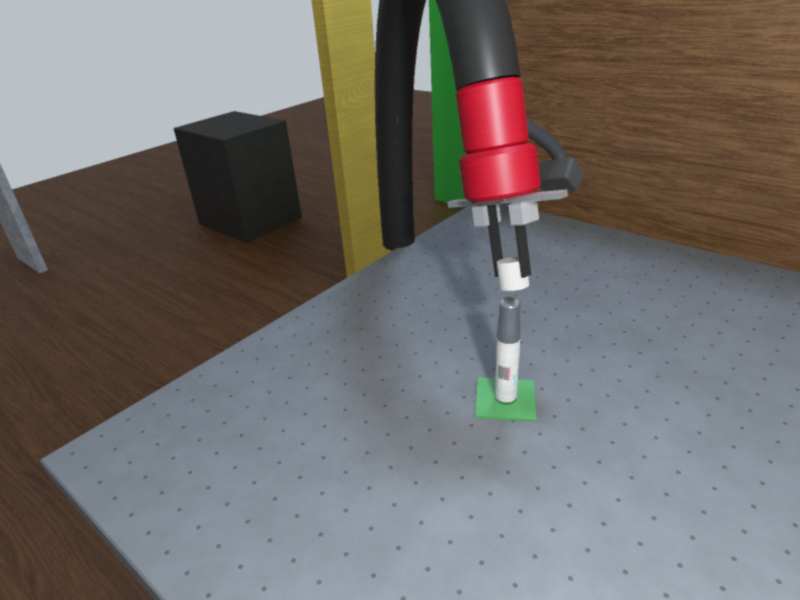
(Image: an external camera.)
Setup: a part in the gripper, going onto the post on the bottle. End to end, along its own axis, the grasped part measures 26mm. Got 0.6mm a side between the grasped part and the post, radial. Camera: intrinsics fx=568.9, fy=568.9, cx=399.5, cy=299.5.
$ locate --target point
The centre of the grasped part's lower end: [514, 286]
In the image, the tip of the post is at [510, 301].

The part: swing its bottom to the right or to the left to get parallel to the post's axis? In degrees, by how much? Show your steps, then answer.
Bottom at [514, 286]
20 mm back along its center line: [511, 266]
If it were straight, that would be at [515, 268]
The difference has a component of 3.7 px to the left
At about 1.09 px/mm, that's 3.7 / 1.09 = 3.4 mm
Its top leans asin(3.4 / 20) = 10° that way, so its bottom points to the right
So: left, 10°

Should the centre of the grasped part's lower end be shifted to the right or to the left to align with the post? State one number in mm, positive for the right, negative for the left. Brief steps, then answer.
Bottom at [514, 286], post at [510, 301]
Gap along the axis ≈ 18.3 mm
Pushed straight on, it lands at [513, 302]
Its miss has a component of 3.7 px to the right
Scale that way ≈ 1.05 px/mm
Offset = 3.7 / 1.05 = 3.5 mm
So: -3.5

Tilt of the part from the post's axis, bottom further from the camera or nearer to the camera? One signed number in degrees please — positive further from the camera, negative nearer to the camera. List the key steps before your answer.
Bottom at [514, 286]
20 mm back along its center line: [511, 266]
If it were straight, that would be at [515, 268]
The difference has a component of 2.9 px further from the camera
At about 0.52 px/mm, that's 2.9 / 0.52 = 5.6 mm
Its top leans asin(5.6 / 20) = 16° that way, so its bottom points nearer to the camera
So: -16
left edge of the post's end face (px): [499, 301]
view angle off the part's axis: 76°
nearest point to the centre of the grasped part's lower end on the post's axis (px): [510, 285]
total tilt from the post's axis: 19°
